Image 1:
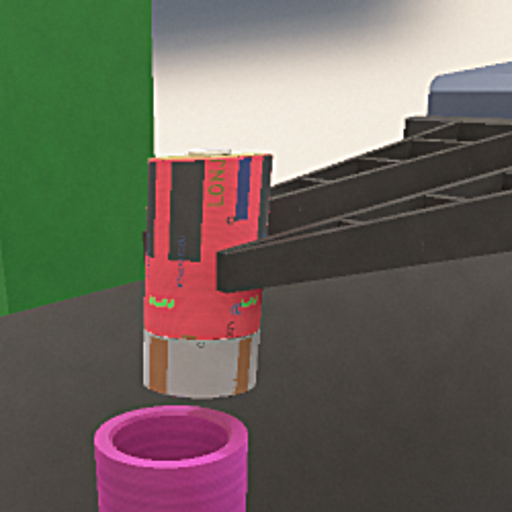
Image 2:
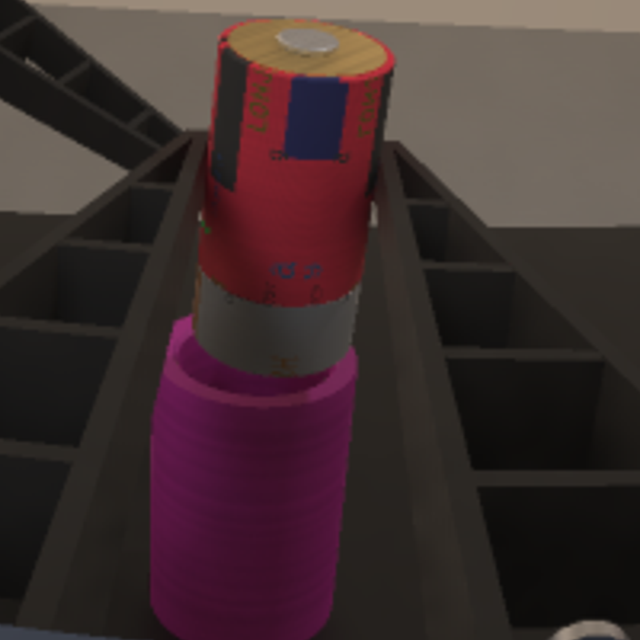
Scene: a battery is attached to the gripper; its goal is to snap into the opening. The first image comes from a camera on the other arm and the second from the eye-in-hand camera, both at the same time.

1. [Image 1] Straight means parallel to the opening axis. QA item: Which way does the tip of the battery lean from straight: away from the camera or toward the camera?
The tip leans 5° toward the camera.
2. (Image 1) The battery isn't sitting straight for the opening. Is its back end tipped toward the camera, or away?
Away
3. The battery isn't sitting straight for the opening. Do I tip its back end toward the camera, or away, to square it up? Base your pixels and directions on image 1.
Toward
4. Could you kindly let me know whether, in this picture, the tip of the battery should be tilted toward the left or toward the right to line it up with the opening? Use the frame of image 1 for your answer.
The tip should be tilted toward the right.
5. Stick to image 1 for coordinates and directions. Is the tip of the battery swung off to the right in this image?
No.
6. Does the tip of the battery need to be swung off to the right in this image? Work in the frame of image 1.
Yes.
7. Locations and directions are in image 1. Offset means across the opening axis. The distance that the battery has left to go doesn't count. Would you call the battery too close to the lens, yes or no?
No
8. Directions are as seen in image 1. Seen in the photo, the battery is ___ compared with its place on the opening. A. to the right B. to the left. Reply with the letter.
A
